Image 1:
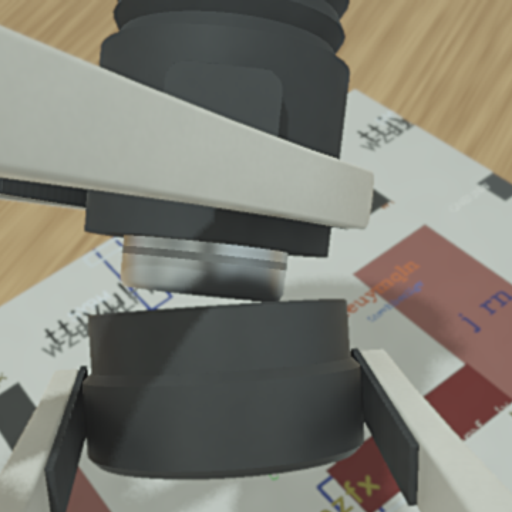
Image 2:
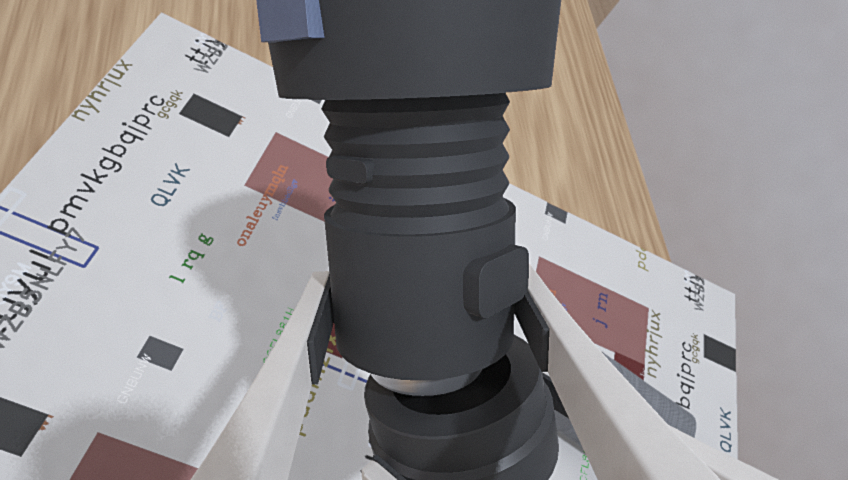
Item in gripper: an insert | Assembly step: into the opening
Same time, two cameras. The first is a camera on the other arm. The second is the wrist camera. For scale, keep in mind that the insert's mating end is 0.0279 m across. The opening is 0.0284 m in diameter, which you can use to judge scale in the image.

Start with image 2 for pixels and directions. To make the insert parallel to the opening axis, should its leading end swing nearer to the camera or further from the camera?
further

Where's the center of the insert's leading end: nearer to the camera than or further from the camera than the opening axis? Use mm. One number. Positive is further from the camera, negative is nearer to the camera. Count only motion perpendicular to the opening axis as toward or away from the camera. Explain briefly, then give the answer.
Image 2: leading end at [426, 363], opening at [450, 373]
Image 1: leading end at [200, 293], opening at [216, 307]
Let g be the gap along the axis, d the offset away from image 2's camera, and s the offset to the right in image 2
s ≈ -5.2 mm
In image 2 it looks 3.4 mm out along the axis: 0.82 g + 0.58 d + 0.01 s = 3.4
In image 1 it looks 2.5 mm out along the axis: 1.0 g - 0.01 d + 0.01 s = 2.5
Solving: g = 2.6 mm, d = 2.3 mm
Answer: +2.3

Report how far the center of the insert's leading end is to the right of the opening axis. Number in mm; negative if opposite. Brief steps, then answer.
Leading end at [426, 363], opening at [450, 373]
Gap along the axis ≈ 2.5 mm
Pushed straight in, it lands at [428, 372]
Its miss has a component of 21.8 px to the left
Scale that way ≈ 4.22 px/mm
Offset = 21.8 / 4.22 = 5.2 mm
Answer: -5.2

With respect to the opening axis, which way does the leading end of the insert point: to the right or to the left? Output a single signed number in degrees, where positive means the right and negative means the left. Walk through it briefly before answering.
Leading end at [426, 363]
50 mm back along its center line: [417, 152]
If it were straight, that would be at [377, 161]
The difference has a component of 41.5 px to the right
At about 4.85 px/mm, that's 41.5 / 4.85 = 8.6 mm
Its rear end leans asin(8.6 / 50) = 10° that way, so its leading end points to the left
Answer: -10
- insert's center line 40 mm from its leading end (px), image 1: [226, 52]
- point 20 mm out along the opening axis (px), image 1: [208, 184]
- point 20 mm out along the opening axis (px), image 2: [434, 299]
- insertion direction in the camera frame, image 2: [0.20, 0.91, 0.37]
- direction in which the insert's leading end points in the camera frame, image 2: [0.04, 0.95, 0.31]
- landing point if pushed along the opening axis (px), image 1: [201, 308]

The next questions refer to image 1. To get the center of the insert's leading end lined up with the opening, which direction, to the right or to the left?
right
